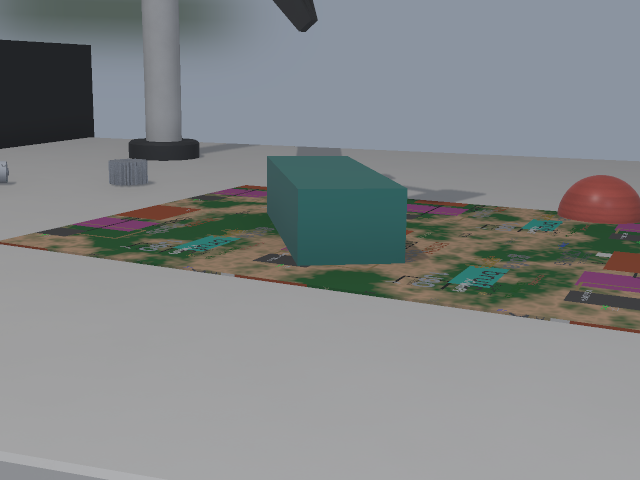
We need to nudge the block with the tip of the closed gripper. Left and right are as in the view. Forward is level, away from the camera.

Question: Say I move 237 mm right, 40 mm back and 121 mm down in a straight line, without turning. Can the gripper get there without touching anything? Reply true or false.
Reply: true
